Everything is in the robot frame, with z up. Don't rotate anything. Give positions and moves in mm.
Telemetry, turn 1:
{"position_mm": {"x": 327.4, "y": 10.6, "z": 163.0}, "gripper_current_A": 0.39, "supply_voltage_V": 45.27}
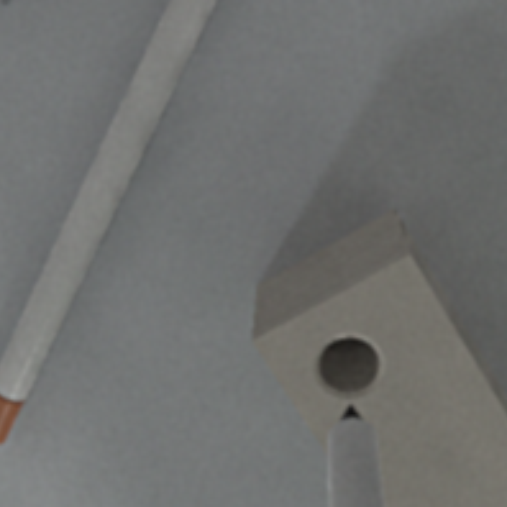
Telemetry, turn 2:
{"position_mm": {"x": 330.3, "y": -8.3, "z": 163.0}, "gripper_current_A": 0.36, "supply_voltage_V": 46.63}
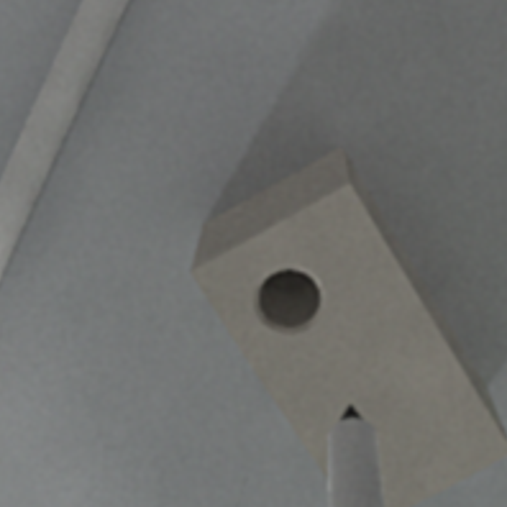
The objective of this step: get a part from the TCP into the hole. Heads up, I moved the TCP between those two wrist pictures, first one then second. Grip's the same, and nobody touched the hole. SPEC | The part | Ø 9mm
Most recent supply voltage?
46.63 V
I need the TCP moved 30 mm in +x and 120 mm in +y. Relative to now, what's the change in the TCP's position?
{"x": 30.0, "y": 120.0, "z": 0.0}
